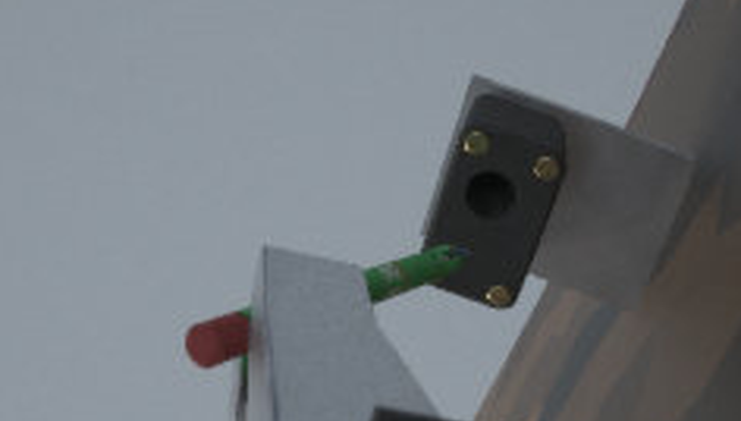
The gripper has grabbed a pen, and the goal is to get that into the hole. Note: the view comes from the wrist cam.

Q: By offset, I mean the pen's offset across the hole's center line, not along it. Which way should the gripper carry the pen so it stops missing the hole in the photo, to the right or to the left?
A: It should carry it to the right.
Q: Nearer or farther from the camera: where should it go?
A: nearer
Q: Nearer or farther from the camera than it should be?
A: farther
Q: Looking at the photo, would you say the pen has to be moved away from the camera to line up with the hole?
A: No
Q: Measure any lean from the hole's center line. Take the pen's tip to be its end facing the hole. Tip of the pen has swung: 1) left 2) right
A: 2
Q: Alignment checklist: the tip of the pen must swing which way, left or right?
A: left
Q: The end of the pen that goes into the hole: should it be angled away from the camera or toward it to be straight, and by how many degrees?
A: Toward the camera, 6°
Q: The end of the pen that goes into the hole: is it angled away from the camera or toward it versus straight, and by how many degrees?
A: Away from the camera, 6°
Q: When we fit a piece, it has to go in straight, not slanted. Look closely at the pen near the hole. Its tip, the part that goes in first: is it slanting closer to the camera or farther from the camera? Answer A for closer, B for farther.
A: B
